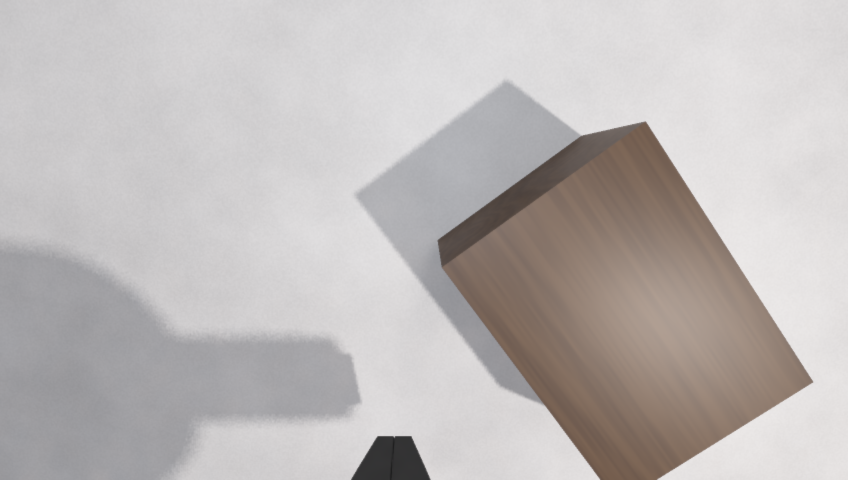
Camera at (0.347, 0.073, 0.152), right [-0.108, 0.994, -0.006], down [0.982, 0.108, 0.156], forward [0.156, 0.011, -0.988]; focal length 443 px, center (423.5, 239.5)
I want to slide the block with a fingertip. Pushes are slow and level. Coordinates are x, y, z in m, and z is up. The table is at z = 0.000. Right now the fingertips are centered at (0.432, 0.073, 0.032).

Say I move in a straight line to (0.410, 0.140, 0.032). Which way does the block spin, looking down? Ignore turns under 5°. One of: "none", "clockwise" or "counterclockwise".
counterclockwise

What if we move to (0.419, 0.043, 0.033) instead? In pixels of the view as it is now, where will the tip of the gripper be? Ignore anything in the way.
(295, 407)

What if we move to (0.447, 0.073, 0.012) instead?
(395, 458)

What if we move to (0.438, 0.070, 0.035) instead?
(382, 479)
